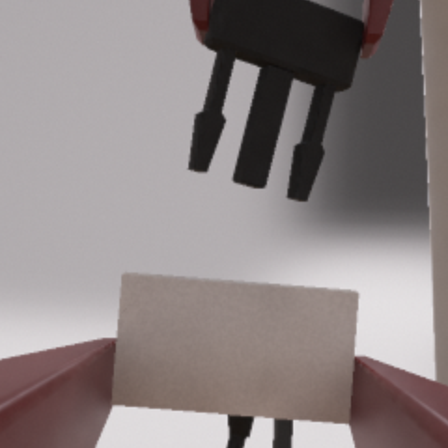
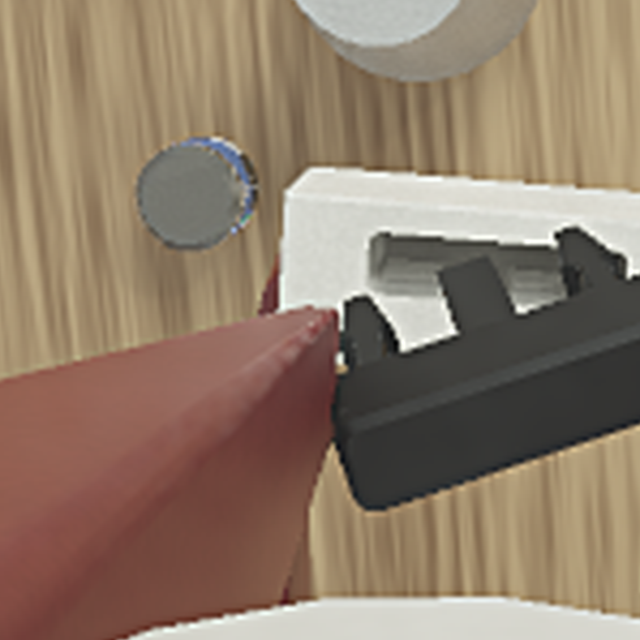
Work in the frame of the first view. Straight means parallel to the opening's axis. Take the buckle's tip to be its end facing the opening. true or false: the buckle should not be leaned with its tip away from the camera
true
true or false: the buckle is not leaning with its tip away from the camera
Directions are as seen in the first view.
false
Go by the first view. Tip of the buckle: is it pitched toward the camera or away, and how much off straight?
Away, 5°
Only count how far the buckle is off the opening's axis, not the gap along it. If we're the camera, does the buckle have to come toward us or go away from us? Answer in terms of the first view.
toward us
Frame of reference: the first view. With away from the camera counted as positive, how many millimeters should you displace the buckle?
-2.1 mm
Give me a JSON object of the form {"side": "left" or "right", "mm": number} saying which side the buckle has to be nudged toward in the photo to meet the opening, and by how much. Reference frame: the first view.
{"side": "right", "mm": 2.6}
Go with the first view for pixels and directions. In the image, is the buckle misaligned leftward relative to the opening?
Yes
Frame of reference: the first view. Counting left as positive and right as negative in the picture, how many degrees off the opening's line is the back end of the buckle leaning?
-10°
